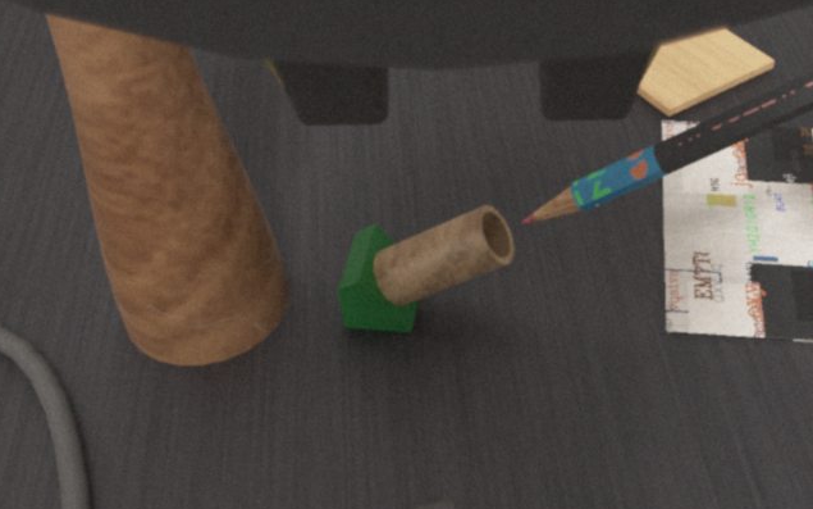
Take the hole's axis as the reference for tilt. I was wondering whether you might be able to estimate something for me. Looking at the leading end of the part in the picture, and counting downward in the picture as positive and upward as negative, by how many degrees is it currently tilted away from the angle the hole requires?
+2°

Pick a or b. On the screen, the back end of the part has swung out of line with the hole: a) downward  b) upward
b
